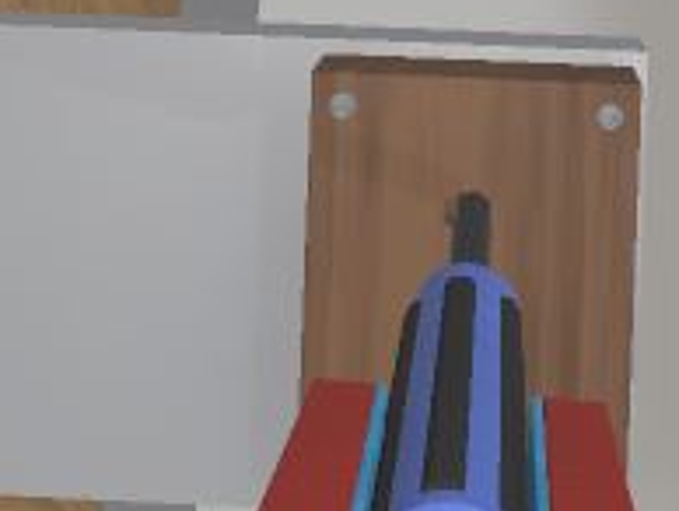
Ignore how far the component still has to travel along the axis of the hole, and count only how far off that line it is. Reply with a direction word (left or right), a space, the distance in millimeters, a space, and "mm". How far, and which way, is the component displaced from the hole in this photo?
right 1.7 mm
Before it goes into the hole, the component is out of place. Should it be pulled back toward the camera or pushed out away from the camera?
Pushed out
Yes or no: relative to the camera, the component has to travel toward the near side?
No
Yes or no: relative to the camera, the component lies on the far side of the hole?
No
